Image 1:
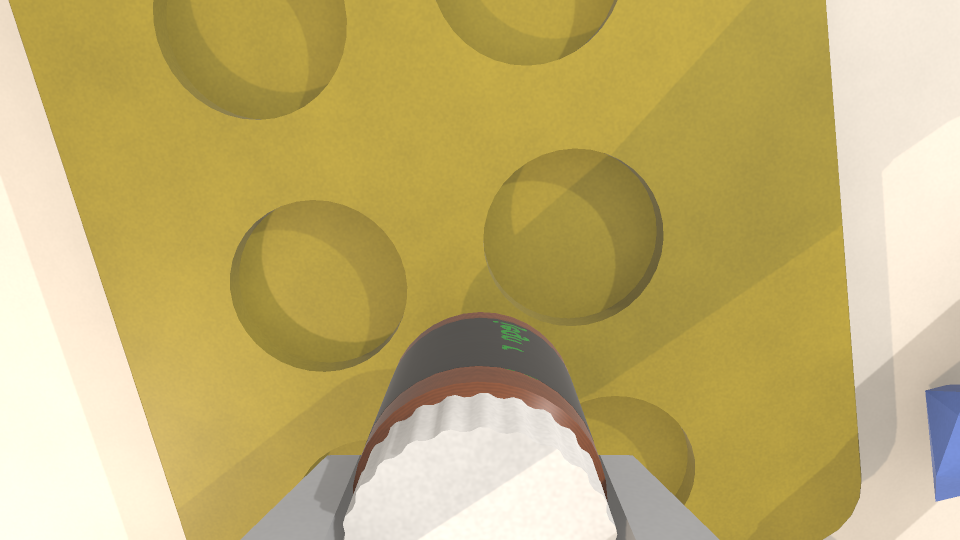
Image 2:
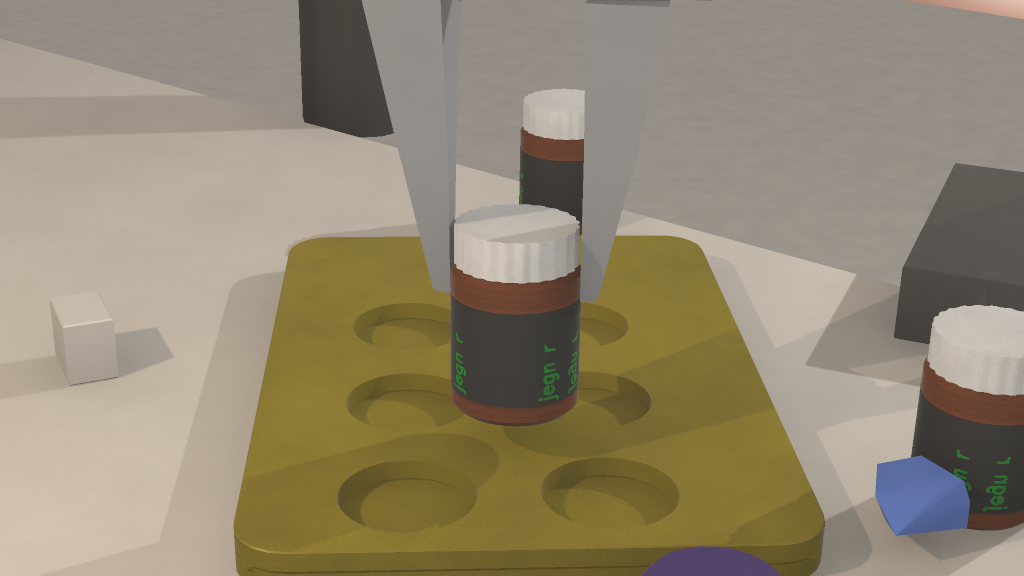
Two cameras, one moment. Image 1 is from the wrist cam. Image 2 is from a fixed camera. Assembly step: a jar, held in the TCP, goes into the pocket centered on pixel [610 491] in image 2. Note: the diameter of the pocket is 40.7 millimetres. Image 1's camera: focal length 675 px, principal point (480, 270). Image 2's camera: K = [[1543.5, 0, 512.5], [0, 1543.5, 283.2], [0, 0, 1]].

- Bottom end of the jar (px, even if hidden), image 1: (481, 397)
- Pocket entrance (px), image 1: (612, 473)
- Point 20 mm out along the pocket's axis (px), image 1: (629, 521)
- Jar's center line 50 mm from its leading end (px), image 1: (479, 526)
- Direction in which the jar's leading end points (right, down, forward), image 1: [0.01, -0.19, 0.98]
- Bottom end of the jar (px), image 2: (514, 401)
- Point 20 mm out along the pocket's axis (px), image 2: (612, 431)
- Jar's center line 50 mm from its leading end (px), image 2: (516, 247)
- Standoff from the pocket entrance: 14 mm
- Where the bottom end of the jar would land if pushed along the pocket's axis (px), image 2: (513, 440)
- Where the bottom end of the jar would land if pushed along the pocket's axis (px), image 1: (481, 373)
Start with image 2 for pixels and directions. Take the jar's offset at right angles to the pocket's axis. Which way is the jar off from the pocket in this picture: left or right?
left
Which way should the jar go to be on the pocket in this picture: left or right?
right
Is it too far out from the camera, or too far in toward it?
Too far out from the camera, 29 mm.
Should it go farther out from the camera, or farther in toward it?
Farther in toward the camera, 29 mm.
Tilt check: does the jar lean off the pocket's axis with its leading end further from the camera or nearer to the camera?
Nearer
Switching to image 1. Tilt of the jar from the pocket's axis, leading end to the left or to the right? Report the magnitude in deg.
0.0 deg
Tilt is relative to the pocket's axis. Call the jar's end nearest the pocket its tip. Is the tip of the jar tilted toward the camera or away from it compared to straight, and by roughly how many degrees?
Away from the camera, 2.3°
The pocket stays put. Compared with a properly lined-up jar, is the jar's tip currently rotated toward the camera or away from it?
The tip is rotated 2.3° away from the camera.
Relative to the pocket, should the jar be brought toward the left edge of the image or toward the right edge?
It should be brought toward the right edge.
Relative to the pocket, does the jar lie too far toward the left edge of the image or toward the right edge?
It lies too far toward the left edge.
